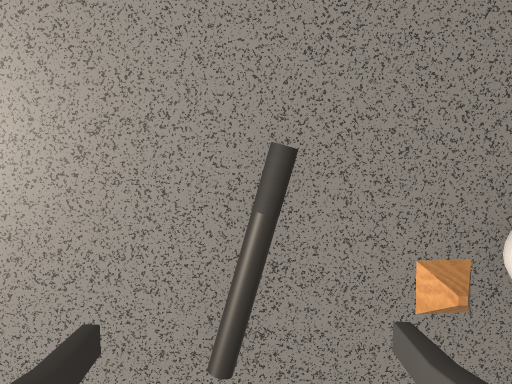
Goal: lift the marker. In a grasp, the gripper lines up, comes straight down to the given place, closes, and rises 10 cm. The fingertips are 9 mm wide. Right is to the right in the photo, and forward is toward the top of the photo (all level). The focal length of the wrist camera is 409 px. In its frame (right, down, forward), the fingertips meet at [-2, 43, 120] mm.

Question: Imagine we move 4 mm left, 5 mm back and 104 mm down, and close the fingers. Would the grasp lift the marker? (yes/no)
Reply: no

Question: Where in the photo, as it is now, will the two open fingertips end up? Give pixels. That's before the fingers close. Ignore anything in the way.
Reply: [161, 260] and [318, 259]

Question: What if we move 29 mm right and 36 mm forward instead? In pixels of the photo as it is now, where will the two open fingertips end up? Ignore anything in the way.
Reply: [196, 218] and [495, 217]

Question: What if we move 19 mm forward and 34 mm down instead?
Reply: [131, 248] and [362, 247]

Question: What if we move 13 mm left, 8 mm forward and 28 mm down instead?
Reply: [89, 283] and [329, 282]
